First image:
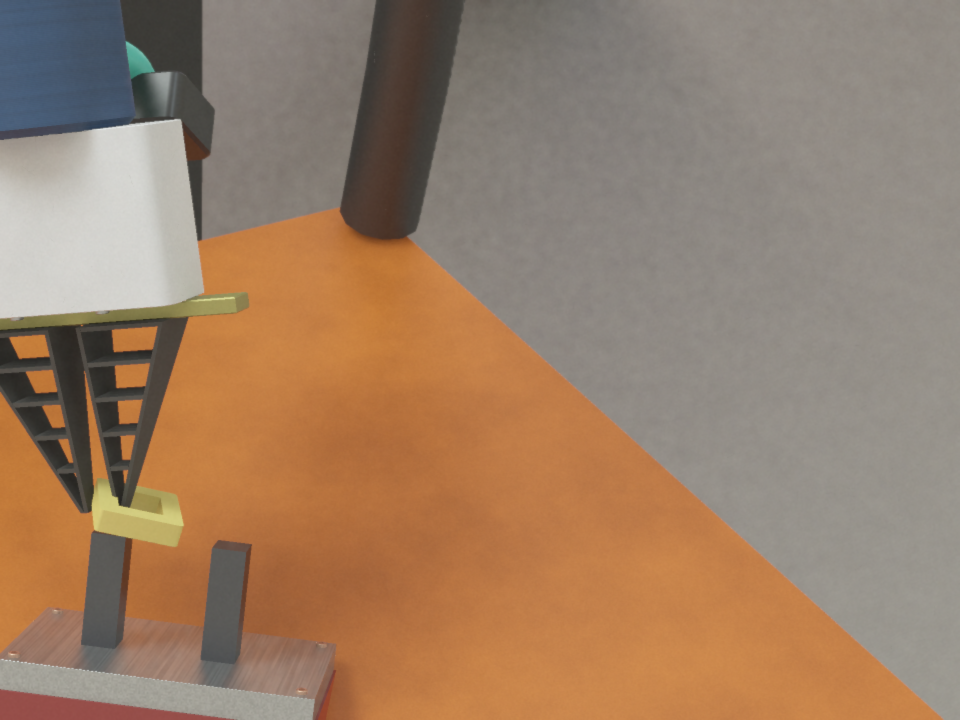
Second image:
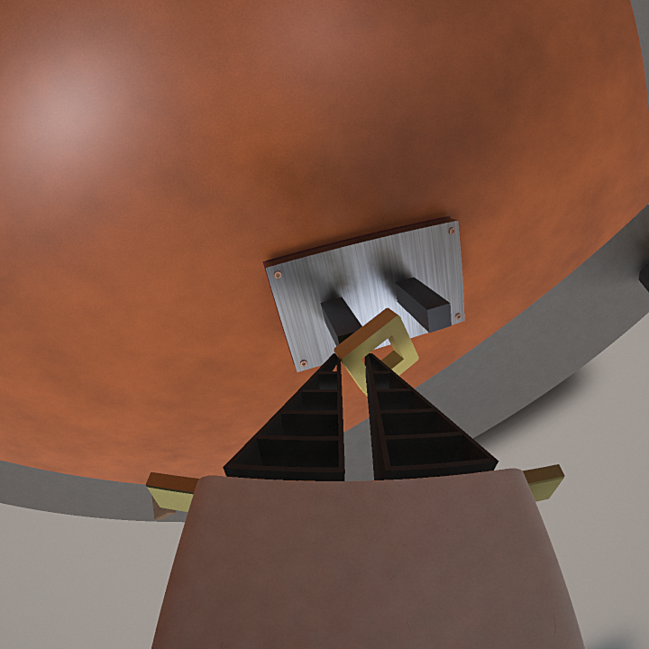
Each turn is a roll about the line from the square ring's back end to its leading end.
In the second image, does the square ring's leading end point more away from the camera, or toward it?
Away

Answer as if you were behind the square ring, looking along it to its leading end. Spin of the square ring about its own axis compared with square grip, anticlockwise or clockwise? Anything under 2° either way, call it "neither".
Anticlockwise

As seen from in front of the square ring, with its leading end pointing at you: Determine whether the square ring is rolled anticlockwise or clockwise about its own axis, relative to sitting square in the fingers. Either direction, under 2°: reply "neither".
Clockwise
